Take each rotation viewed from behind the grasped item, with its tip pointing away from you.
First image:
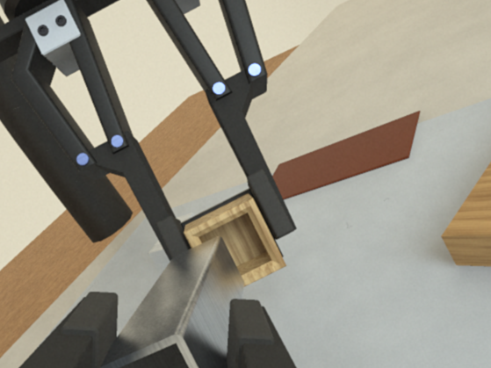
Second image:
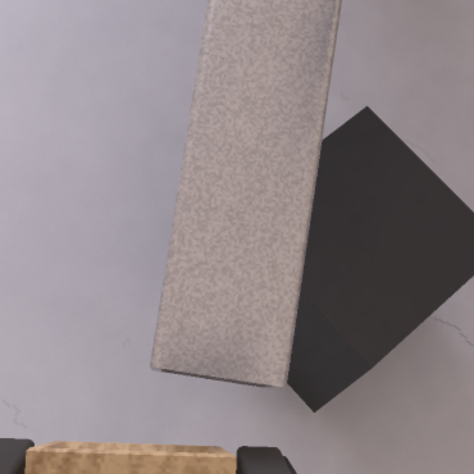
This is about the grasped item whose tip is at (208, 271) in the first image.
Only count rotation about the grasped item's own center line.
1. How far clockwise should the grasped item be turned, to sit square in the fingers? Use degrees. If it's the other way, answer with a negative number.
30

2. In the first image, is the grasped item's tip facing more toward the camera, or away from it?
Away
